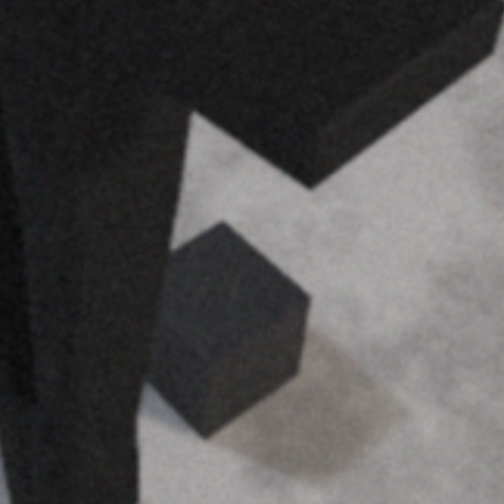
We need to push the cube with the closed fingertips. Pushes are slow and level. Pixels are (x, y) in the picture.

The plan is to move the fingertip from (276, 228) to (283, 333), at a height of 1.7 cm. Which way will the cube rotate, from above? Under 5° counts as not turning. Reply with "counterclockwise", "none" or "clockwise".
clockwise
